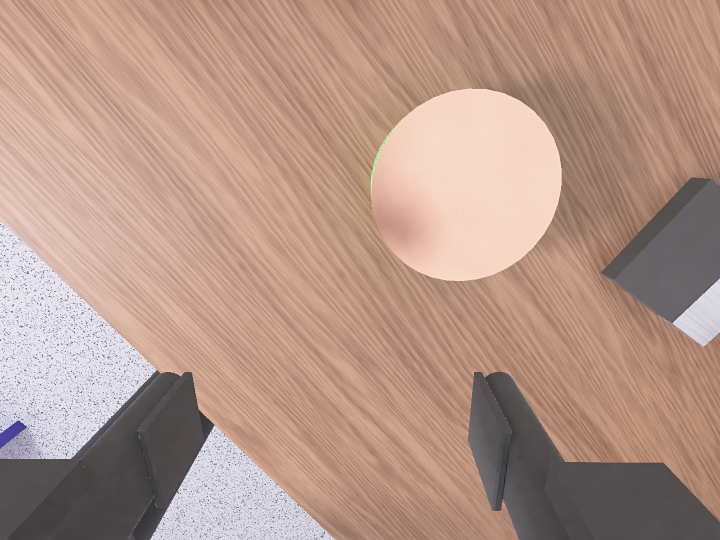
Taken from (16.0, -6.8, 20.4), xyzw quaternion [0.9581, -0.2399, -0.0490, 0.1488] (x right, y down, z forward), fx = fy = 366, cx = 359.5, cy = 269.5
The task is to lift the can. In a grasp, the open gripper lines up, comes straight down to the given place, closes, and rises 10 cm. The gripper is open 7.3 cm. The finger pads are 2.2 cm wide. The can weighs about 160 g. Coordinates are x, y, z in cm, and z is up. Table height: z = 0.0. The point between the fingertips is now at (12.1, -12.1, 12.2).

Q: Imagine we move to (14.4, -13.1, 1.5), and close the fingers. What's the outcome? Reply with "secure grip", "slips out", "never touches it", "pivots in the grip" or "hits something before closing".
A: hits something before closing

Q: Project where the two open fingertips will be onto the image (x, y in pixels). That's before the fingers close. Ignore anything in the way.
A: (330, 273) and (464, 272)

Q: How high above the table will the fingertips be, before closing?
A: 1.5 cm
